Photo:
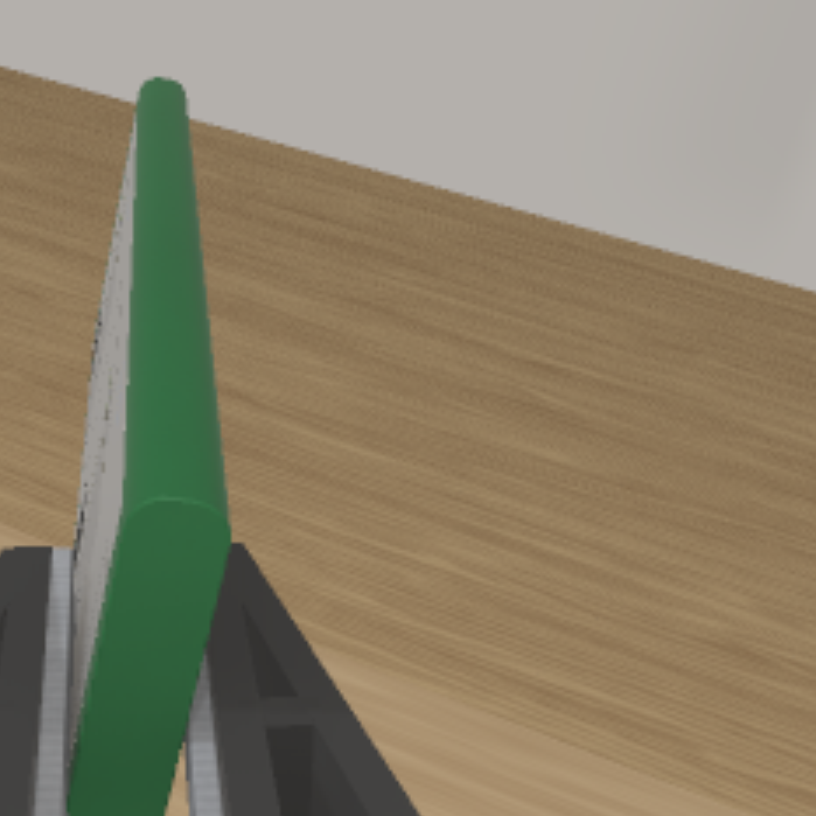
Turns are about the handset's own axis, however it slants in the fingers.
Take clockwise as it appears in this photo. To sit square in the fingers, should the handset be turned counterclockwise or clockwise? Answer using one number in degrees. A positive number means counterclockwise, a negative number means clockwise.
11
